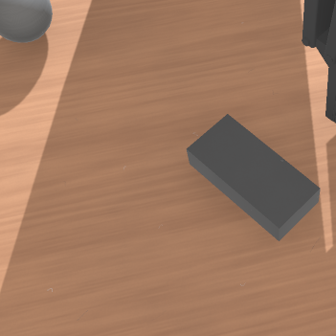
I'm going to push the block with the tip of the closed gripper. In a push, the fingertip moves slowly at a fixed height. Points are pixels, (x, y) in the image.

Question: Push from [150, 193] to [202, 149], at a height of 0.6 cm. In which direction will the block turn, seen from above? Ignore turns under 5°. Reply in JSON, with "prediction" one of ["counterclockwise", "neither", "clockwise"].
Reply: {"prediction": "clockwise"}
